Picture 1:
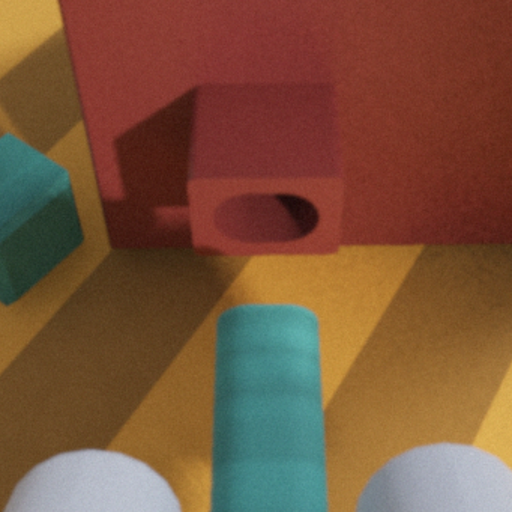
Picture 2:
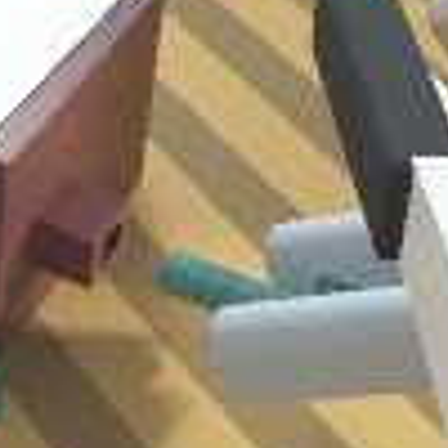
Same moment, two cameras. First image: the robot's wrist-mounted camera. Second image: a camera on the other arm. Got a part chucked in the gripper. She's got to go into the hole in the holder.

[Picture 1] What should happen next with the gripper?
It's lined up and straight, so slide it straight in.
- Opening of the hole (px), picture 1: [266, 218]
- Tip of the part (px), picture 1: [267, 324]
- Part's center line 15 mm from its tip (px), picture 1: [268, 491]
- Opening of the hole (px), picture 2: [110, 245]
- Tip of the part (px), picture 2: [166, 269]
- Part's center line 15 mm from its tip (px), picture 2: [242, 298]
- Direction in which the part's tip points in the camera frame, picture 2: [-0.87, -0.31, 0.37]
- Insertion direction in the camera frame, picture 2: [-0.87, -0.31, 0.37]
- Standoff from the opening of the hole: 11.5 mm
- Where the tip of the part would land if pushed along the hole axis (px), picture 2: [109, 247]
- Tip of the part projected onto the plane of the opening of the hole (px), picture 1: [266, 221]
